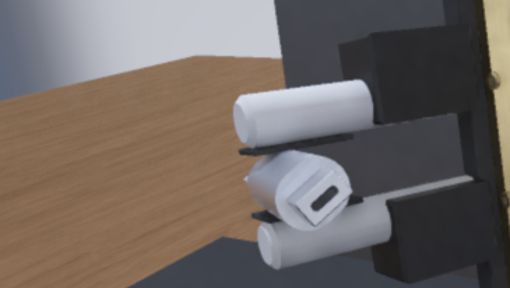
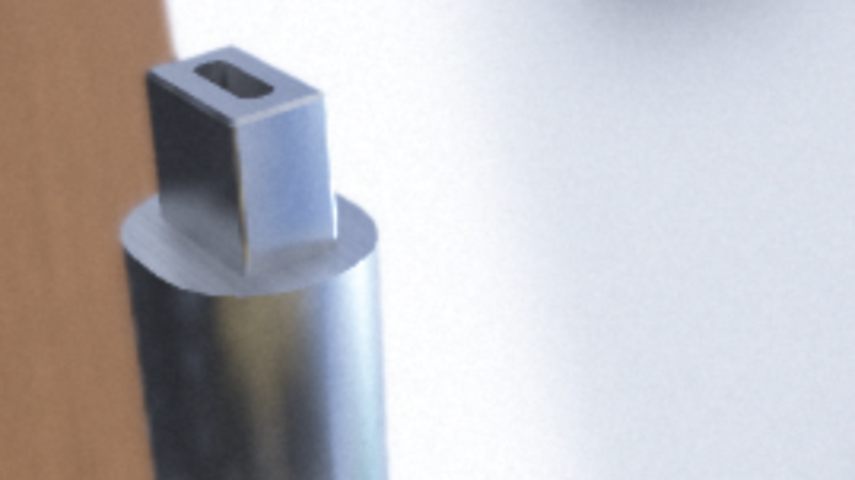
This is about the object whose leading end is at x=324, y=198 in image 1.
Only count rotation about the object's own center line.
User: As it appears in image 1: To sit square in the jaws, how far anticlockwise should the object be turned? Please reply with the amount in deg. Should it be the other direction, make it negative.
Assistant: -31
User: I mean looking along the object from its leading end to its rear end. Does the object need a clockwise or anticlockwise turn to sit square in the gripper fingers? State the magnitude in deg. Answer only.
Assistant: 31° clockwise
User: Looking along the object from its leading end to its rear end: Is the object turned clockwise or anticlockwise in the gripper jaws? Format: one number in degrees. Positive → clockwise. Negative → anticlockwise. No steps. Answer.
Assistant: -31
